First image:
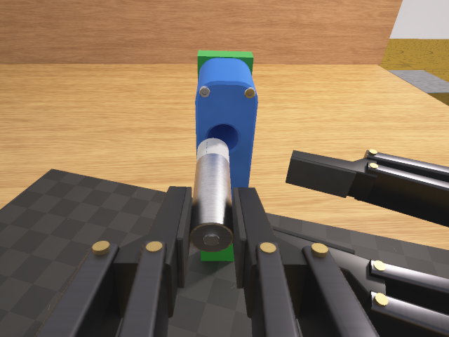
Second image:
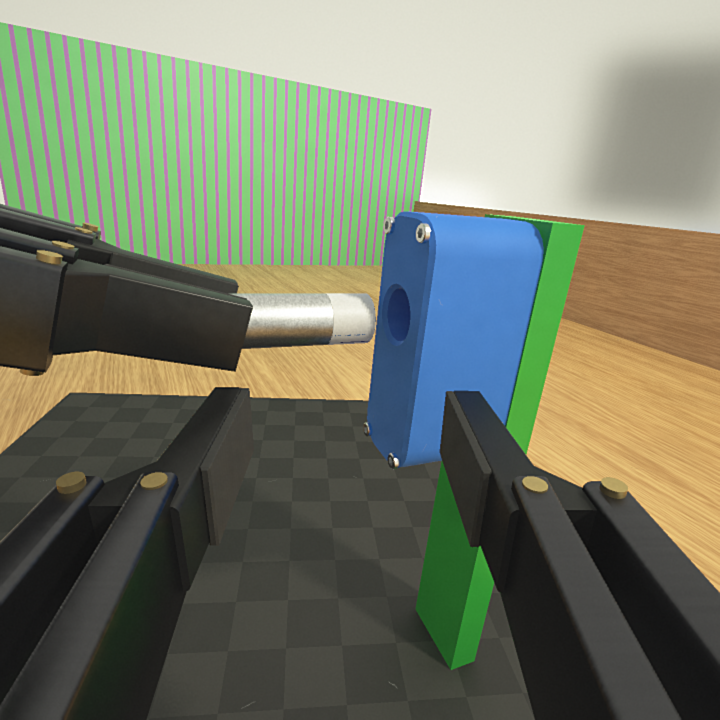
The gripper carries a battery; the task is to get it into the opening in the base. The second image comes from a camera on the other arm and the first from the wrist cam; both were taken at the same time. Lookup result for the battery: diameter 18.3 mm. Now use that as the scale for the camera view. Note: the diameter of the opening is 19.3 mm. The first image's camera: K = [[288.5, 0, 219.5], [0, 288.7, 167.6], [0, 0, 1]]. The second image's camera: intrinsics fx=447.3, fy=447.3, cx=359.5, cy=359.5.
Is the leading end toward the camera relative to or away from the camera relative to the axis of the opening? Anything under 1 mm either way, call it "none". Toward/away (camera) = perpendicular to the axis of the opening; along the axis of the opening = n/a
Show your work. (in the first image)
The first image: leading end at [213, 151], opening at [223, 139]
The second image: leading end at [366, 318], opening at [395, 314]
Let g be the gap along the axis, d the offset away from the first image's camera, and s the offset to the right in the first image
s ≈ -6.1 mm
In the first image it looks 6.5 mm out along the axis: 0.51 g + 0.86 d + 0.03 s = 6.5
In the second image it looks 10.7 mm out along the axis: 0.89 g + 0.11 d - 0.44 s = 10.7
Solving: g = 8.7 mm, d = 2.6 mm
=> Away
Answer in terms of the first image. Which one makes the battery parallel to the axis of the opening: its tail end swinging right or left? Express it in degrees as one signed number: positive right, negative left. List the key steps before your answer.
Leading end at [213, 151]
50 mm back along its center line: [211, 212]
If it were straight, that would be at [211, 212]
The difference has a component of 0.0 px left
At about 2.23 px/mm, that's 0.0 / 2.23 = 0.0 mm
Its tail end leans asin(0.0 / 50) = 0° that way
=> 0
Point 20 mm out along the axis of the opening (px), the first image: [223, 158]
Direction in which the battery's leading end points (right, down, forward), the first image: [-0.01, -0.59, 0.81]
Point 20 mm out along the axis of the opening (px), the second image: [343, 316]
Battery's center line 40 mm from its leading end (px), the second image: [256, 321]
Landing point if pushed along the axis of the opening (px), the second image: [387, 317]
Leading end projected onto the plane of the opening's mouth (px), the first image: [213, 143]
